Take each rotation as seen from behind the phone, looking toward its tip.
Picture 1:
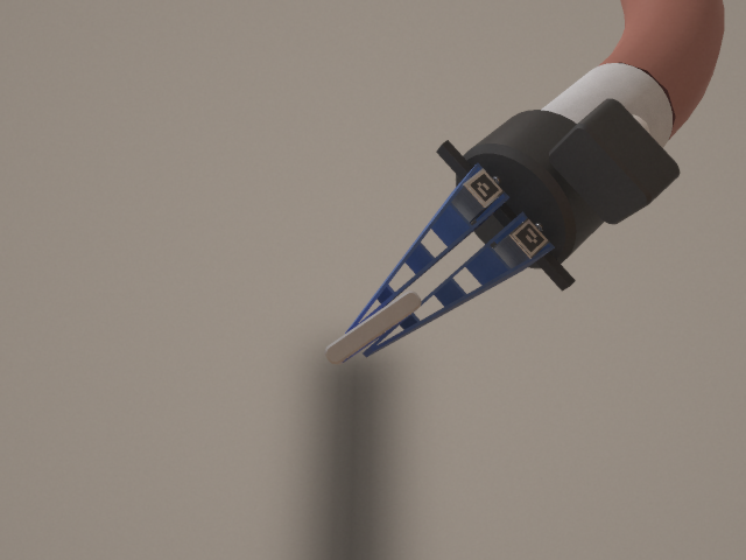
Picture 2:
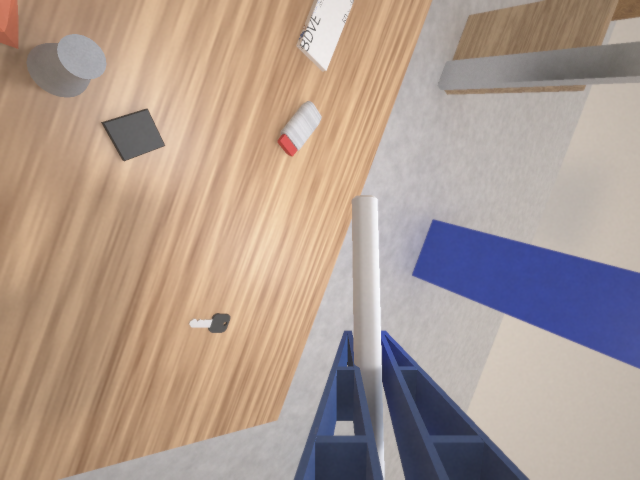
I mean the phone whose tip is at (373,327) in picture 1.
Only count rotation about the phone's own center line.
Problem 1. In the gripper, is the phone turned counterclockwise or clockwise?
Counterclockwise
